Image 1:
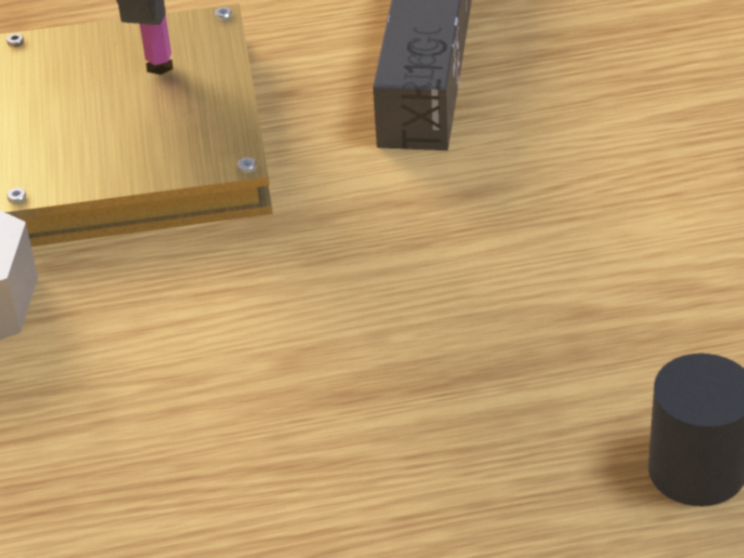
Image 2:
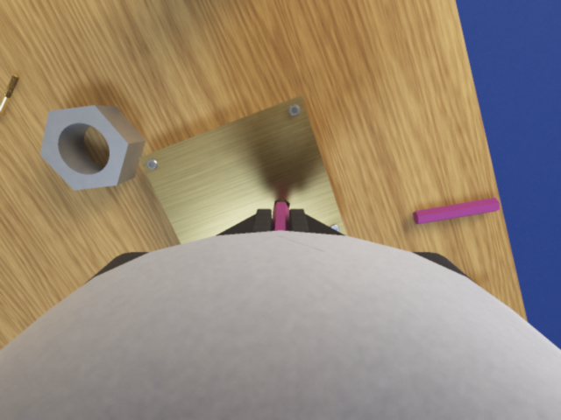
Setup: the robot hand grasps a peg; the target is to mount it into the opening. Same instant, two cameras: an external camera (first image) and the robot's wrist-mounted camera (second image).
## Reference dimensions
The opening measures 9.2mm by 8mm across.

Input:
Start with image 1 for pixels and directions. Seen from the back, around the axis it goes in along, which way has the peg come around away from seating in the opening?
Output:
Clockwise
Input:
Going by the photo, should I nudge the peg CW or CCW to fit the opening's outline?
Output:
Nudge it 20° CCW.
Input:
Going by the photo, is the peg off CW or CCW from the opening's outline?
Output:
It's off 20° CW.
